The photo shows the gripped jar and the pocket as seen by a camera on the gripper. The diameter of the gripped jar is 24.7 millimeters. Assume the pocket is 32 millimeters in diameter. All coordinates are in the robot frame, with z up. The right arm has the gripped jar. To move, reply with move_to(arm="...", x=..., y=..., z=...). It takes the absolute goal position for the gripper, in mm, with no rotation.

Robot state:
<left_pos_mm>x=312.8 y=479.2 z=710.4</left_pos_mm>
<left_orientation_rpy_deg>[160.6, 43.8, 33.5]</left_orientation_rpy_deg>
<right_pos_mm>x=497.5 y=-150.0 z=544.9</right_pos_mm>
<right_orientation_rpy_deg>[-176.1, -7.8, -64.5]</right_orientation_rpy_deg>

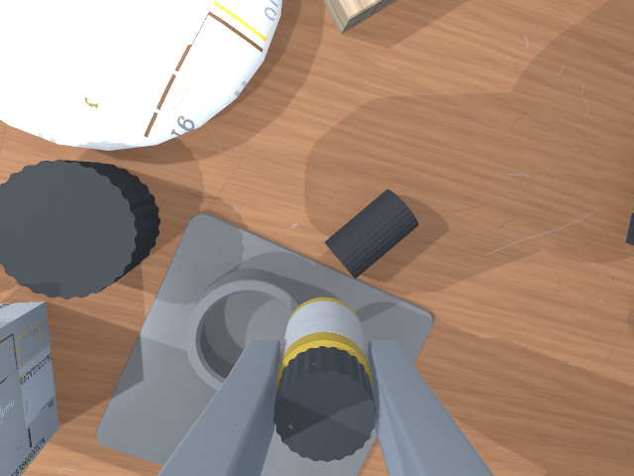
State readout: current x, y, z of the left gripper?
x=312.8 y=479.2 z=710.4

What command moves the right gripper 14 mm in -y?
move_to(arm="right", x=497.5, y=-164.0, z=544.9)

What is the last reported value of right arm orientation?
[-176.1, -7.8, -64.5]
